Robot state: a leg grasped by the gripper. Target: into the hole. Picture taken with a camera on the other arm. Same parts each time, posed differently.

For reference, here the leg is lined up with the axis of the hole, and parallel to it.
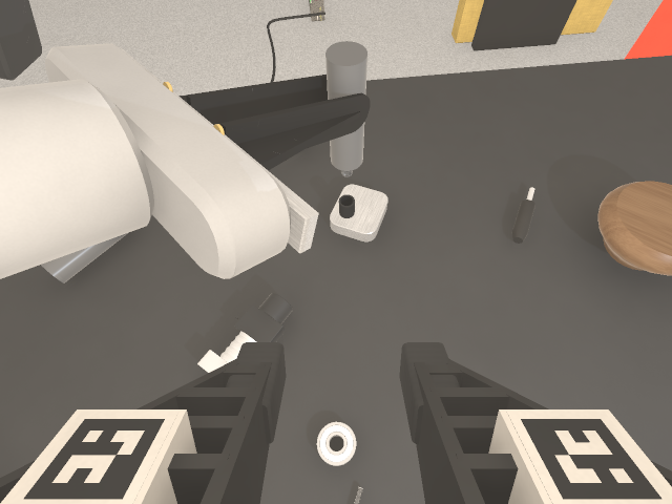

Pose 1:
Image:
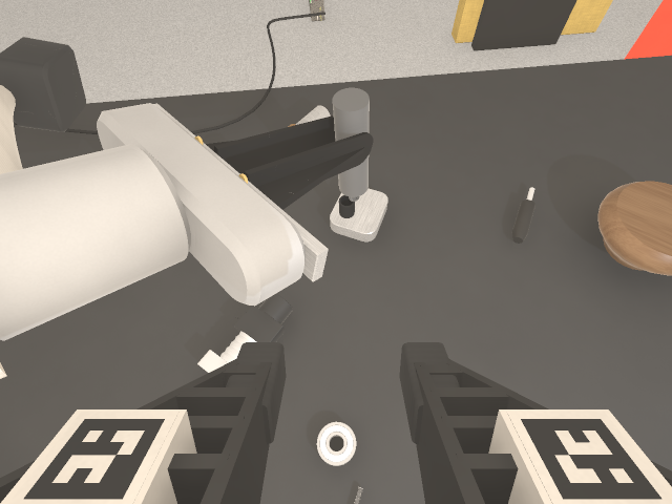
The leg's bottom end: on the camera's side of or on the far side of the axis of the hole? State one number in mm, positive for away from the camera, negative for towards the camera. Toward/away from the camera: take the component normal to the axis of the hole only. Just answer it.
1
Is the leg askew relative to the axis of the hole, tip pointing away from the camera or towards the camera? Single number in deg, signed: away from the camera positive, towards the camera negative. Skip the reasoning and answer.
-1
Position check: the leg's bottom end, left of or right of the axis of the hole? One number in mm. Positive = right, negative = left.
5
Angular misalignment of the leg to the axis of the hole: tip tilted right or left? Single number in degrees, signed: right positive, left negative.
2
